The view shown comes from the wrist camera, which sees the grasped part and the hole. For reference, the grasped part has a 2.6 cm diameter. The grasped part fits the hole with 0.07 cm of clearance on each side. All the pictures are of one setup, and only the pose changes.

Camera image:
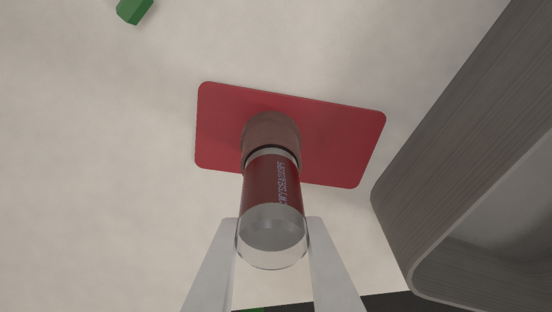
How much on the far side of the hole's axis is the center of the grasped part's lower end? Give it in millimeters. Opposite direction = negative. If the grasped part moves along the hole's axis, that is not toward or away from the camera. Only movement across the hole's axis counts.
0.0
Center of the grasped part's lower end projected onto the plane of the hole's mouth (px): (271, 167)

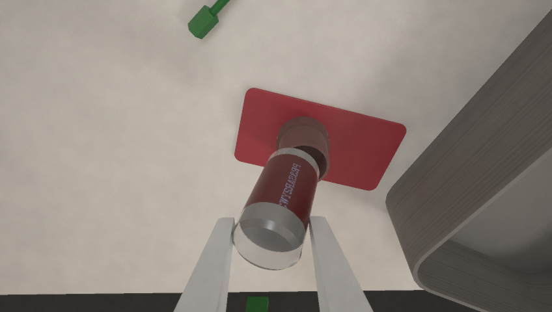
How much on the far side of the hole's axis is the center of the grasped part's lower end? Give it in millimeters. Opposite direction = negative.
-14.2
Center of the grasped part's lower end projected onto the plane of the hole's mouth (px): (293, 144)

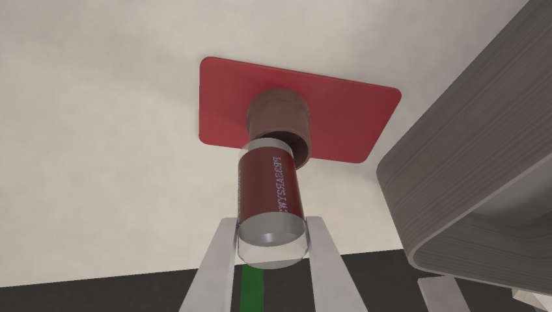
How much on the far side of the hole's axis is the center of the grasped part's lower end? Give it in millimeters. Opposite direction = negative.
0.0
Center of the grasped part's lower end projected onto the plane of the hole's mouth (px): (265, 153)

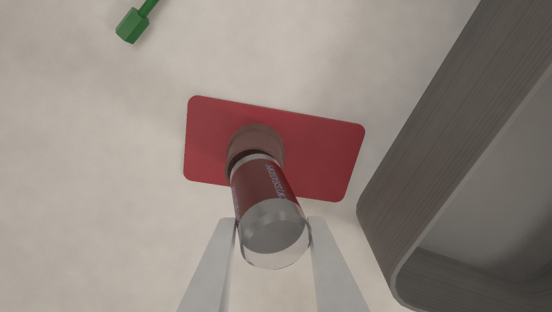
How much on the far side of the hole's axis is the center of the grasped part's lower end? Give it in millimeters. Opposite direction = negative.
-1.6
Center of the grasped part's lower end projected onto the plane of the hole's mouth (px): (256, 170)

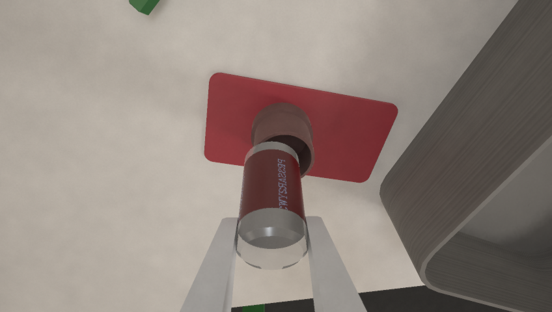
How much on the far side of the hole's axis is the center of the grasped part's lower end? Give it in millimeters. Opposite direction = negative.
-0.9
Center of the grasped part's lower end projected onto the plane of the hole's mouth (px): (271, 158)

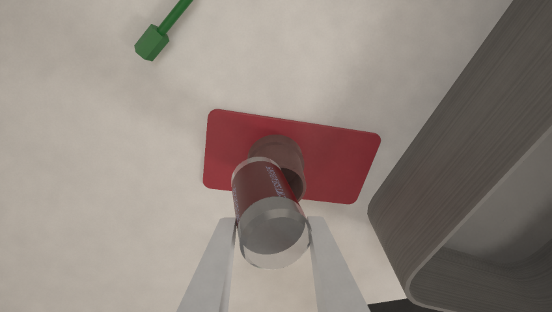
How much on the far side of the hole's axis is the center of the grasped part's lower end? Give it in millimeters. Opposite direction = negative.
-10.6
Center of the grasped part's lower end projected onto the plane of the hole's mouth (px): (256, 173)

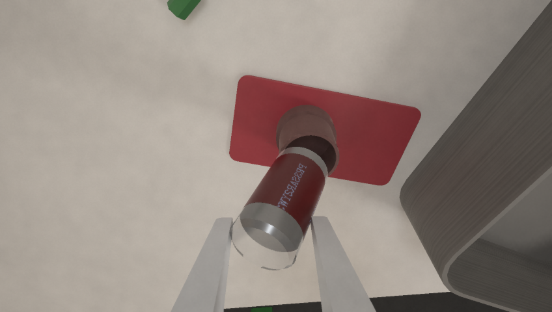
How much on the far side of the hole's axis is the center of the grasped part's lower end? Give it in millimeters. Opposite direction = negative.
-0.8
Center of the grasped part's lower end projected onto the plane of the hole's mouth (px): (301, 158)

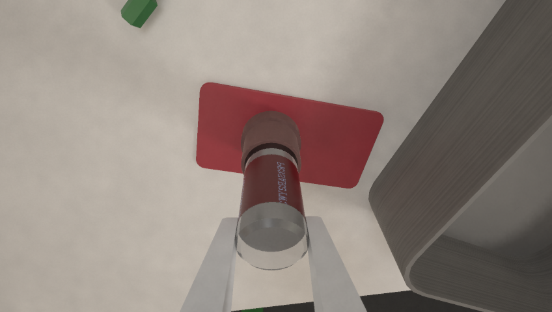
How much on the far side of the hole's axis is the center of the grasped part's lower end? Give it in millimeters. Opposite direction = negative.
-0.7
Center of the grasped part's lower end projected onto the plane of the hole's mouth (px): (271, 165)
